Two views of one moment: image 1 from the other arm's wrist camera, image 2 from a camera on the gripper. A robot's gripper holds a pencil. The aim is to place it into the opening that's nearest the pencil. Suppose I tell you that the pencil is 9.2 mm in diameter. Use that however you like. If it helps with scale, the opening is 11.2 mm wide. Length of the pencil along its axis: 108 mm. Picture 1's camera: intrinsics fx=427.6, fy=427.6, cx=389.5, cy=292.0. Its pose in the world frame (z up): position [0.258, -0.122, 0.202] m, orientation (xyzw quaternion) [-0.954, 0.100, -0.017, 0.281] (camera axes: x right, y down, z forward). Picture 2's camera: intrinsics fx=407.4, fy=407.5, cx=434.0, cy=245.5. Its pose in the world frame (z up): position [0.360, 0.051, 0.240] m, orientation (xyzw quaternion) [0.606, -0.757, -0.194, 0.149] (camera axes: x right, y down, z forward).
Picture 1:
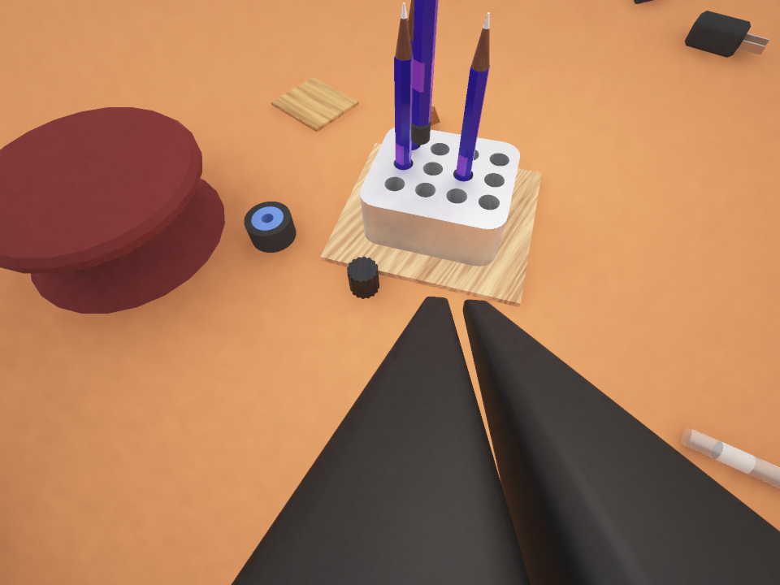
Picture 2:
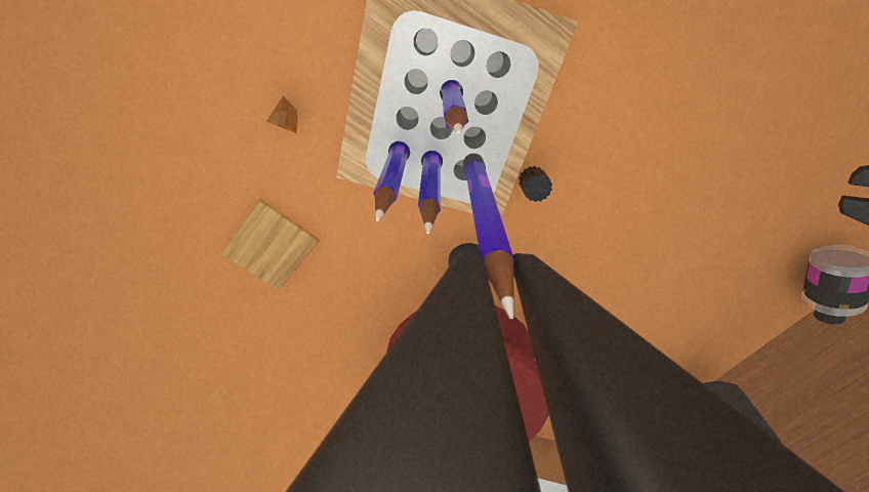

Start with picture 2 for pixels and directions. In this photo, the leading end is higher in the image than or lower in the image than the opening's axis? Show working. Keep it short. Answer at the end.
Leading end at (473, 162), opening at (474, 137)
Gap along the axis ≈ 30.0 mm
Pushed straight in, it lands at (468, 145)
Its miss has a component of 7.5 px down in the image
Scale that way ≈ 2.0 px/mm
Offset = 7.5 / 2.0 = 3.8 mm
So: Lower
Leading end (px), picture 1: (420, 140)
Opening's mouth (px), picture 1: (425, 189)
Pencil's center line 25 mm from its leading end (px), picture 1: (422, 92)
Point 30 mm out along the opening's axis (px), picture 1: (428, 143)
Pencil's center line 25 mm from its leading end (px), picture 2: (477, 181)
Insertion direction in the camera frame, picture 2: [0.01, -0.47, 0.88]
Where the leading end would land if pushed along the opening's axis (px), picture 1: (418, 186)
